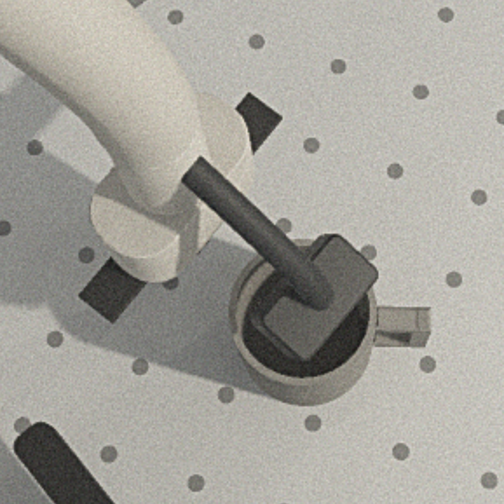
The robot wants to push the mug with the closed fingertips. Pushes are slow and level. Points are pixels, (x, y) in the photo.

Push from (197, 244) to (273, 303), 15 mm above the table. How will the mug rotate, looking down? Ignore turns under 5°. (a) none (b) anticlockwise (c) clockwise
a
